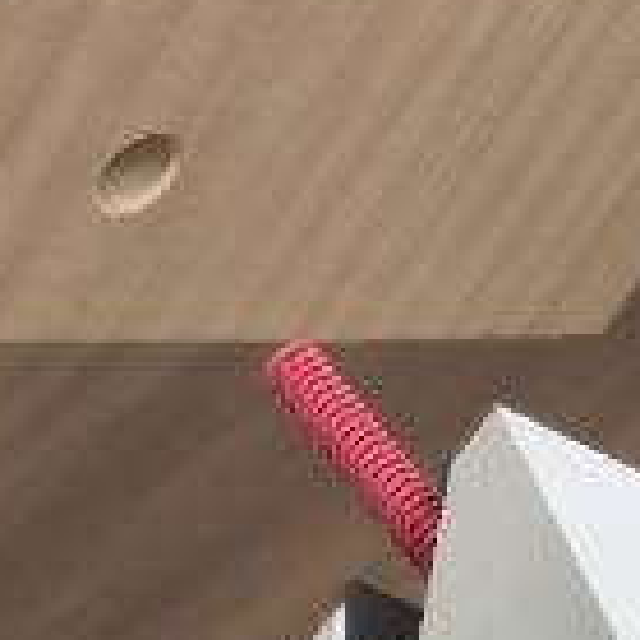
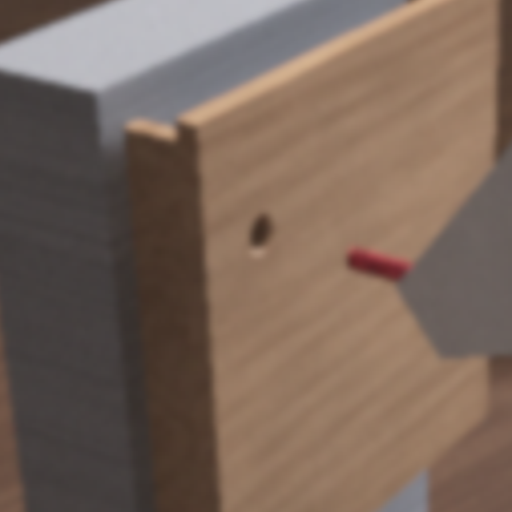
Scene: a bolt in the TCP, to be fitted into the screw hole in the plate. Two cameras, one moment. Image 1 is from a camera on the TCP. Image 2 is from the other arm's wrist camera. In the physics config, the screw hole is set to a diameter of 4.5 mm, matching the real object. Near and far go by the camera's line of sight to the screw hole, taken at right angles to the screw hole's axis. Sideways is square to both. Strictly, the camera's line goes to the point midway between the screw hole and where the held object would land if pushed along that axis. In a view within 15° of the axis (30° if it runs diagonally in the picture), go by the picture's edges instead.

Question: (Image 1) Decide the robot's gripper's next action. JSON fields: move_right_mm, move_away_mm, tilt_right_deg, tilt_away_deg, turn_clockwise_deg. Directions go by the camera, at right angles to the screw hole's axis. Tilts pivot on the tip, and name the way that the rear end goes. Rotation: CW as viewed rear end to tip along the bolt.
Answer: {"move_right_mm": 0.0, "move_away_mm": 0.0, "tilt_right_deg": 0, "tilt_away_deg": 0, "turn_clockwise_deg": 0}

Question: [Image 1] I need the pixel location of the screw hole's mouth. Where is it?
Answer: (139, 174)

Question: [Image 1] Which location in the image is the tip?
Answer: (287, 361)

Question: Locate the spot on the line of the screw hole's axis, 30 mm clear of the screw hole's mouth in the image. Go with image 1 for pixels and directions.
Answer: (498, 616)

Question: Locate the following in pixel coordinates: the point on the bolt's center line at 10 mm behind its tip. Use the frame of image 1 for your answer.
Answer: (411, 514)

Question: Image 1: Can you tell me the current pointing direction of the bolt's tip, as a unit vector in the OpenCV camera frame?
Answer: [-0.54, -0.57, 0.62]

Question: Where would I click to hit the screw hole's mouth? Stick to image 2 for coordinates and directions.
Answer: (261, 234)

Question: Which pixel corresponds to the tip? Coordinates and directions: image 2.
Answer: (351, 258)

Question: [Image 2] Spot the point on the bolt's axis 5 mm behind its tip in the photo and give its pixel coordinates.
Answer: (386, 267)

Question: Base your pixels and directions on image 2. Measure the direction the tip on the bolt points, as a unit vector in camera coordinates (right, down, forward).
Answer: [-0.87, -0.28, 0.41]

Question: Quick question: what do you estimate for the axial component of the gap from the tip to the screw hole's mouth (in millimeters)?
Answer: 13.6

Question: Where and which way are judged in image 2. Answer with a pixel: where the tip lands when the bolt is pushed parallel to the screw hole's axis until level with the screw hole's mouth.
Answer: (261, 234)

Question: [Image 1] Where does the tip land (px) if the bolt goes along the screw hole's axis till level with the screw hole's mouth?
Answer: (138, 175)
